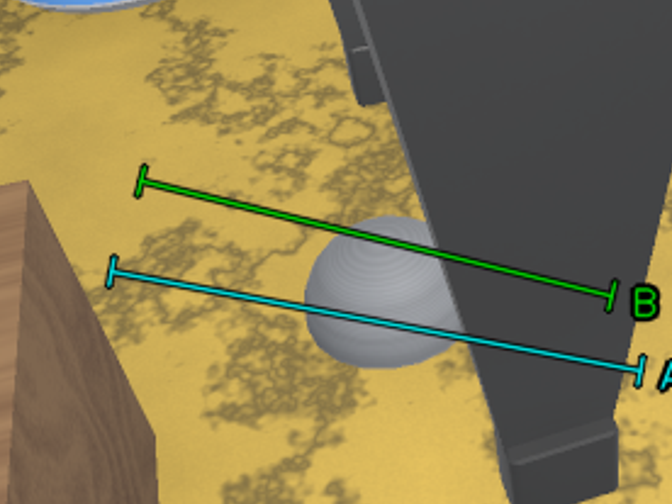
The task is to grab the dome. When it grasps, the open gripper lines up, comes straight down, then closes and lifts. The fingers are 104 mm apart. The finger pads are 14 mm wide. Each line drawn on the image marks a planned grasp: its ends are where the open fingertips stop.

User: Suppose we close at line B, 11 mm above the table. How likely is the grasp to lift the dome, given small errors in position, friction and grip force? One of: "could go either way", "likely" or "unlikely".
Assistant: unlikely
